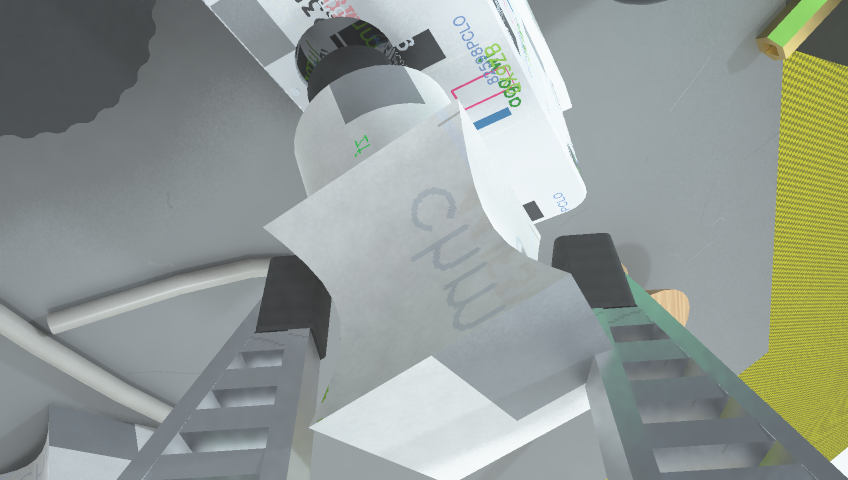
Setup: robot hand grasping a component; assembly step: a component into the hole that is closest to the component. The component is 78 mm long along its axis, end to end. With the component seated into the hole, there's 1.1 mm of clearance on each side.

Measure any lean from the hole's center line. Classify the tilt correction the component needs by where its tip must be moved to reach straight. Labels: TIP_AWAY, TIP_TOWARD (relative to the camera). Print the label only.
TIP_TOWARD

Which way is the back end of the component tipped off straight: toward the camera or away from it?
The back end is tipped toward the camera.

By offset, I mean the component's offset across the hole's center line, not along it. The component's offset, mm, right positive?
1.4 mm

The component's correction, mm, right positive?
-1.4 mm

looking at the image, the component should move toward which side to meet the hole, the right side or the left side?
the left side

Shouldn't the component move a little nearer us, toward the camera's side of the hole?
Yes

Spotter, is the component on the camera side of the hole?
No

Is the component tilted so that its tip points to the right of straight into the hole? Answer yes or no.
no

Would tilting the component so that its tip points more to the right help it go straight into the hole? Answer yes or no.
yes

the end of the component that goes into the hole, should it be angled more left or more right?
right
